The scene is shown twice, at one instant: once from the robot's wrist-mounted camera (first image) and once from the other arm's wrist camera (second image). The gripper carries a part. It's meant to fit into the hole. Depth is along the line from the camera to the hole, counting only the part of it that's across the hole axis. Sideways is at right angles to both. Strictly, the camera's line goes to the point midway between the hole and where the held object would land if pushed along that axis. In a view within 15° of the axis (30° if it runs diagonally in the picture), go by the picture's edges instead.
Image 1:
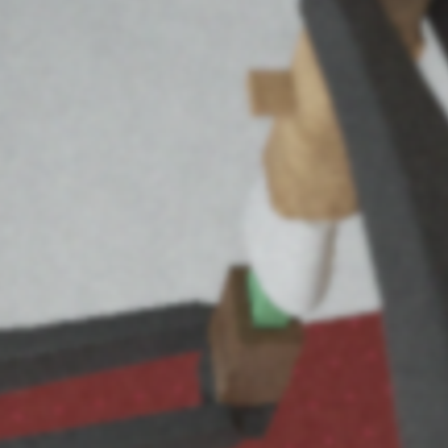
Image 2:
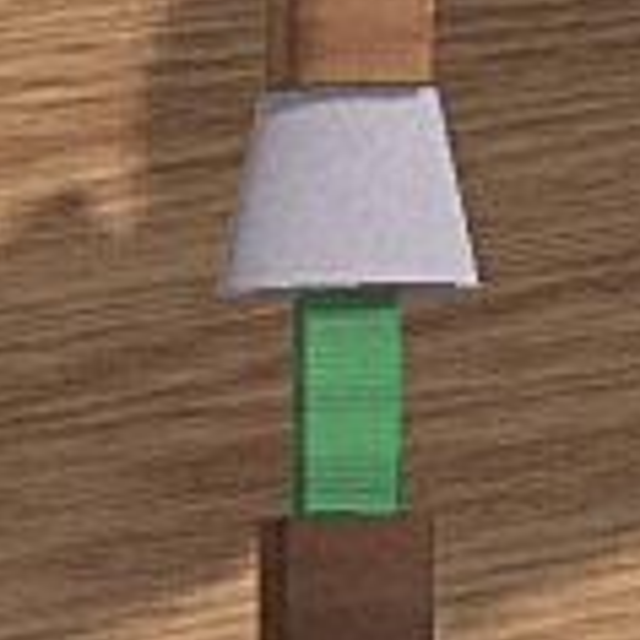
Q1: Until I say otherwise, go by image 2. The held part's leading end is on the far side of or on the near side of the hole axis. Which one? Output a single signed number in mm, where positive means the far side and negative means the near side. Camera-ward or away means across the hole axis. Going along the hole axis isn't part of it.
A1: 0.0
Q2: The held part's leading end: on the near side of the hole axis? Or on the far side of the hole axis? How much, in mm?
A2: 0.0 mm
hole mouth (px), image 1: (266, 303)
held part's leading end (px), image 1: (266, 302)
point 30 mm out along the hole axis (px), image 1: (325, 140)
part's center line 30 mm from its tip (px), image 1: (325, 139)
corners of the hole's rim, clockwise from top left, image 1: (245, 278), (278, 277), (286, 329), (253, 330)
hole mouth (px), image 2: (344, 516)
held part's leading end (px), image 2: (344, 513)
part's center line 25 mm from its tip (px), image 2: (347, 61)
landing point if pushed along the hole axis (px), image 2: (344, 516)
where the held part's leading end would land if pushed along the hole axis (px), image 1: (266, 303)
